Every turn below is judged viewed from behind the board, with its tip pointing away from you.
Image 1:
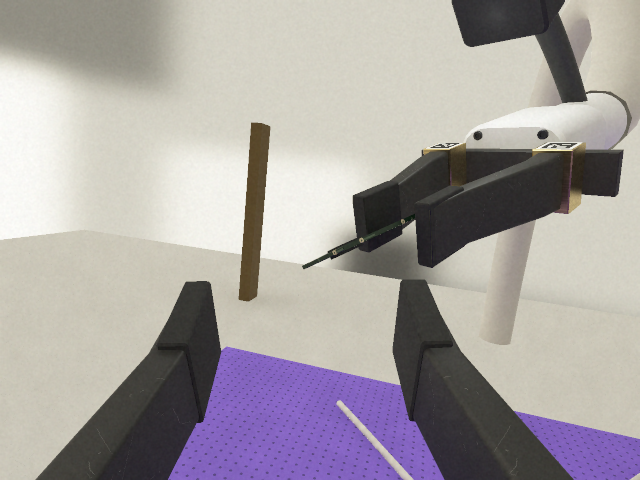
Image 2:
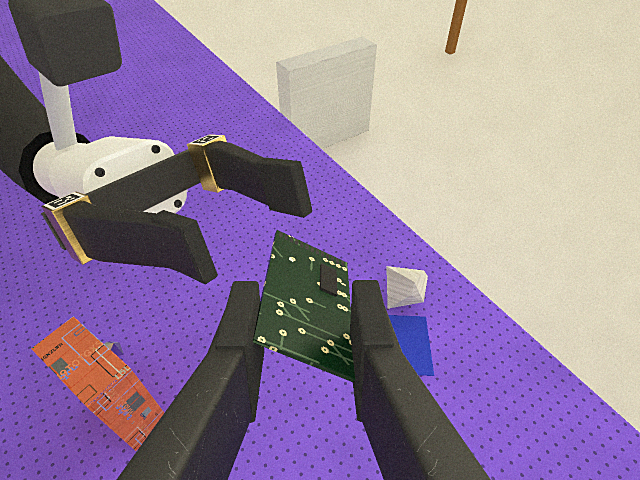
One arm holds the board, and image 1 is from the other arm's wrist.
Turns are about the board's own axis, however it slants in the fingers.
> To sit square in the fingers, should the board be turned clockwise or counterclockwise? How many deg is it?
Counterclockwise, 28.2 deg
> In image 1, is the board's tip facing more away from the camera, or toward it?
Toward
